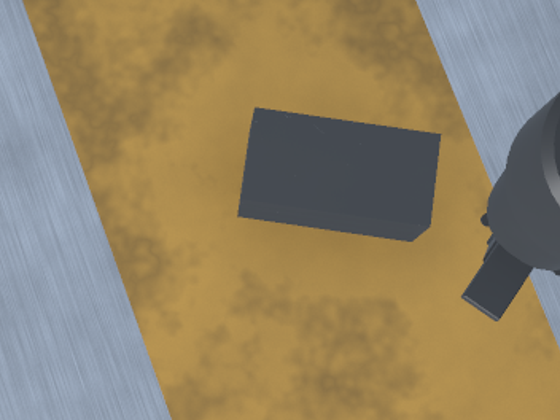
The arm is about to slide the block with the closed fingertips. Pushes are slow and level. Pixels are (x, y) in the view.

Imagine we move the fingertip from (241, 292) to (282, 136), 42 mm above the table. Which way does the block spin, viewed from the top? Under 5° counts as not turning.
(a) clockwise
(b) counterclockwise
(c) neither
a
